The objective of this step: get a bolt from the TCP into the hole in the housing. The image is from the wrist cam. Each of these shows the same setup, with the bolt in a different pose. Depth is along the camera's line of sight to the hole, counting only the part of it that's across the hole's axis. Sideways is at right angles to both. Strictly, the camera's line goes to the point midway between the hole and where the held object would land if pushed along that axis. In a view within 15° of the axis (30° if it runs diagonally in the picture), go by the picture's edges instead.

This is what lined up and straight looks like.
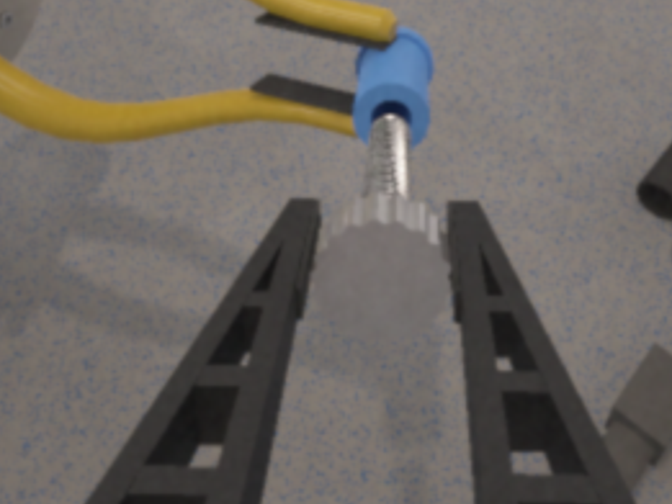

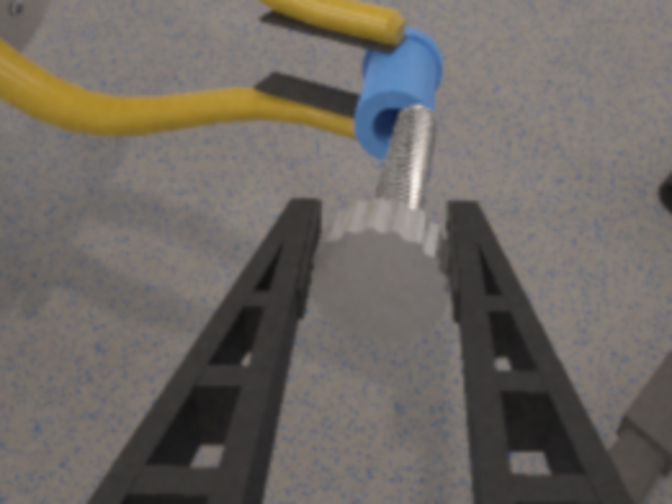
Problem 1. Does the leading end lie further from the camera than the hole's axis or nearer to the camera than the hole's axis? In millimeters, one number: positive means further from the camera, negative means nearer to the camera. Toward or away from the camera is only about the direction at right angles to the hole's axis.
-2.2
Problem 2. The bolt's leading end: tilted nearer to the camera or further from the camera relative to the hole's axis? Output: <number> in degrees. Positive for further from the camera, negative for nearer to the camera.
-3.2
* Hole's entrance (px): x=393, y=127

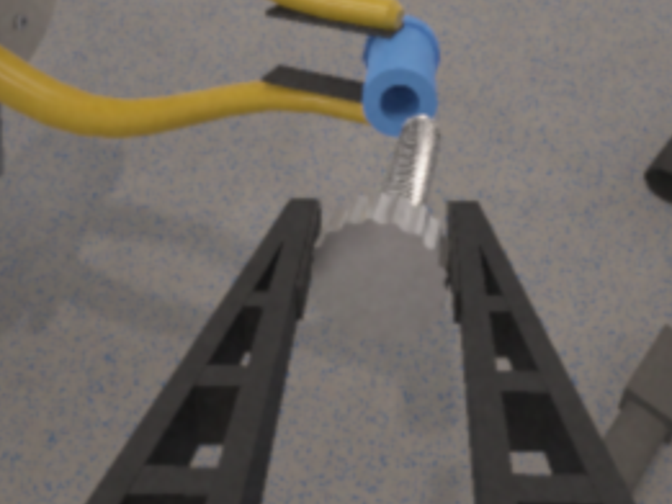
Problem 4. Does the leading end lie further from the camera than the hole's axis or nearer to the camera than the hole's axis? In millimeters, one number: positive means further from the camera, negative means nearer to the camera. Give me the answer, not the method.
0.9
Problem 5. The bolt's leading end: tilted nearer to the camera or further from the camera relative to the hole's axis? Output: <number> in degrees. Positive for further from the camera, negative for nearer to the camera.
-0.4
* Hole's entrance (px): x=399, y=103

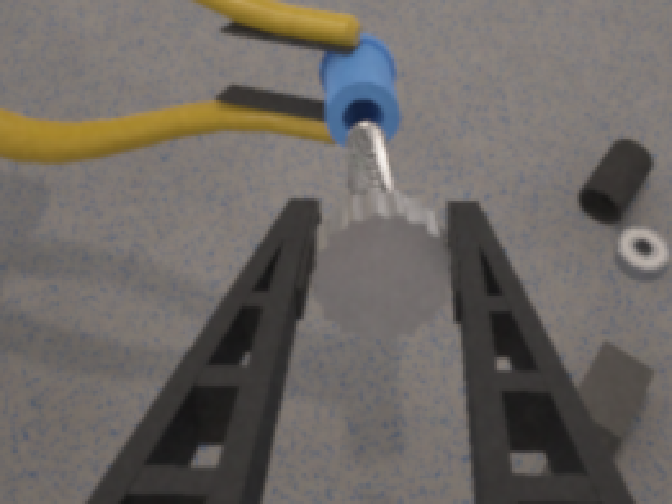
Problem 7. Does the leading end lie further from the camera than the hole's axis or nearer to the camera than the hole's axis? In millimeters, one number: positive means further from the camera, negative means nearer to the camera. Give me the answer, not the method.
0.1
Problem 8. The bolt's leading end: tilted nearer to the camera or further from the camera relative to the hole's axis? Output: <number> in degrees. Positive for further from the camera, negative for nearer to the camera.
-0.3
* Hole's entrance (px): x=363, y=117

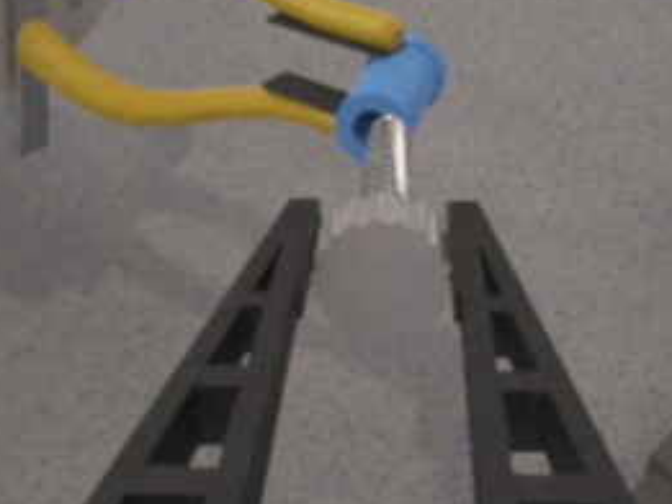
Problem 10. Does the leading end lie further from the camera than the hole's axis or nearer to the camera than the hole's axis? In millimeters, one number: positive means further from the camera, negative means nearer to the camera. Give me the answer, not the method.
-2.0
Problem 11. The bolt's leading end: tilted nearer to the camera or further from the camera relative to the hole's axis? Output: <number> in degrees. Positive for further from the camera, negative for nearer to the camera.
5.8
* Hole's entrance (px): x=372, y=130

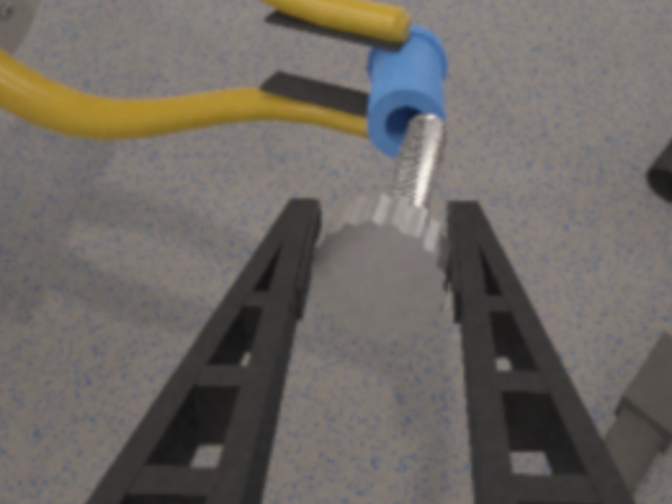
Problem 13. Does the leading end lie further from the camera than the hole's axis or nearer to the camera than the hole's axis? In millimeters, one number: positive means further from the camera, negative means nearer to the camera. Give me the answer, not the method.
0.0
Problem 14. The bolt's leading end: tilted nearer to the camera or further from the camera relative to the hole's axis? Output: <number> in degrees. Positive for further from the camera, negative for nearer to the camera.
1.7
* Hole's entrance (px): x=406, y=125

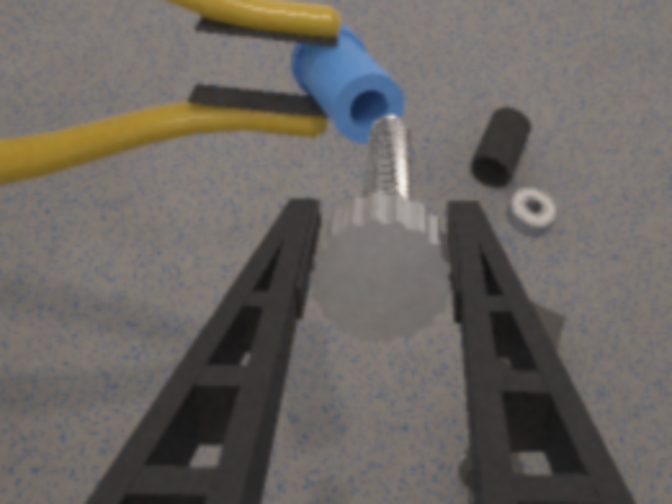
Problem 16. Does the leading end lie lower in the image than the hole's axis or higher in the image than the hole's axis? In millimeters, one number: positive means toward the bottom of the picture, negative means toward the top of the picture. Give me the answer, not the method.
0.0
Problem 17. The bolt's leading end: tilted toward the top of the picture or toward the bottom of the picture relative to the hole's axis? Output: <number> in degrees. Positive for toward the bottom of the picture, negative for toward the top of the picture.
-0.7
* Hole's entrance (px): x=369, y=109

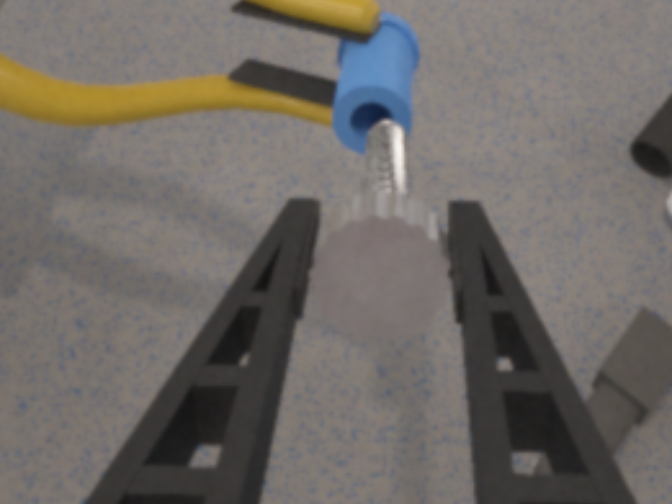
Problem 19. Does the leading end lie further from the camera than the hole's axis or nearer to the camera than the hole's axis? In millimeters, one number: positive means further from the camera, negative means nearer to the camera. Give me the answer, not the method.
3.4
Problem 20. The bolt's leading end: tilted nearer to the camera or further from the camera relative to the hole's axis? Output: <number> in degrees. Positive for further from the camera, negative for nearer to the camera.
8.0
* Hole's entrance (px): x=372, y=121
